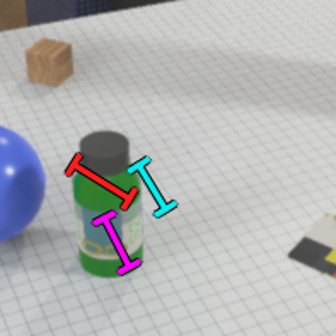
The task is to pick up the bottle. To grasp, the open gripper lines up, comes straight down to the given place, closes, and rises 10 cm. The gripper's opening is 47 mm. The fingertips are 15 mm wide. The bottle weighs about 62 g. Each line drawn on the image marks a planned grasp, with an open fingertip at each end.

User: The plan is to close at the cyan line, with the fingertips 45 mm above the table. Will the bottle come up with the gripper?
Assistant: No
